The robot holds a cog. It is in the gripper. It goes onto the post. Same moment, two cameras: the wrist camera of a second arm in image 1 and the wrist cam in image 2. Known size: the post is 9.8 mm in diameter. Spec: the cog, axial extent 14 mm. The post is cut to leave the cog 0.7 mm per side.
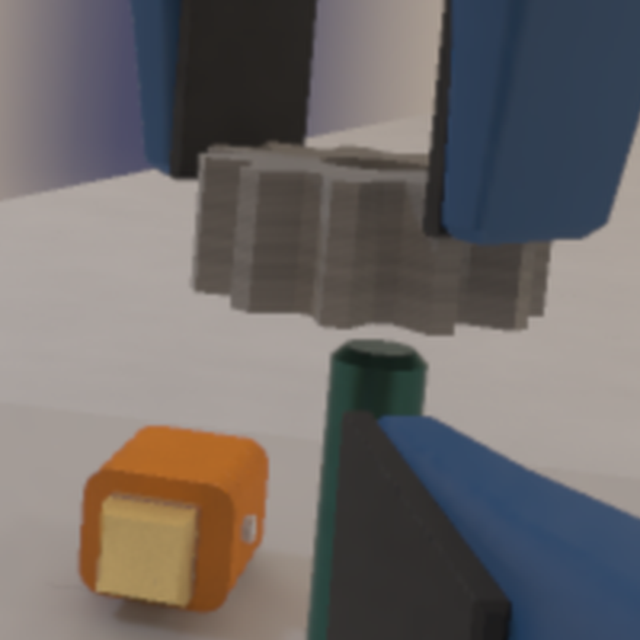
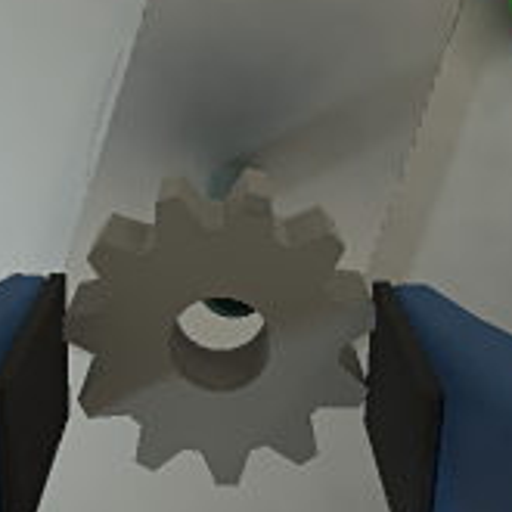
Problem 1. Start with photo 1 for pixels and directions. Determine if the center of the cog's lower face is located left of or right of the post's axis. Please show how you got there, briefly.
Leading end at x=363, y=297, post at x=380, y=346
Gap along the axis ≈ 4.8 mm
Pushed straight on, it lands at x=359, y=344
Its miss has a component of 21.2 px left
Scale that way ≈ 10.07 px/mm
Offset = 21.2 / 10.07 = 2.1 mm
Final answer: left
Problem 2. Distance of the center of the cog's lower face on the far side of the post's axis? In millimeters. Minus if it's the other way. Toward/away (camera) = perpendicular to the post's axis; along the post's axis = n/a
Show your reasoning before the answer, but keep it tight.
Photo 1: leading end at x=363, y=297, post at x=380, y=346
Photo 2: leading end at x=220, y=306, post at x=234, y=285
Let g be the gap along the axis, d the offset away from photo 1's camera, and s the offset to the right in photo 1
s ≈ -2.1 mm
In photo 1 it looks 4.7 mm out along the axis: 0.98 g + 0.2 d = 4.7
In photo 2 it looks 2.6 mm out along the axis: 0.3 g - 0.71 d - 0.64 s = 2.6
Solving: g = 4.7 mm, d = 0.2 mm
Final answer: +0.2
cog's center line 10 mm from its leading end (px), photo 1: x=372, y=199
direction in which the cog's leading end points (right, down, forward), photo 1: [-0.06, 0.99, 0.15]
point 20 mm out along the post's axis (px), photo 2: x=235, y=339
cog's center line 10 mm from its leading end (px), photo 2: x=220, y=334
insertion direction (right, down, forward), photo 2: [-0.03, -0.19, 0.98]
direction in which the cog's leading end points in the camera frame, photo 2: [-0.03, -0.19, 0.98]
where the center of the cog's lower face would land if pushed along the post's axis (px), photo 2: x=221, y=294
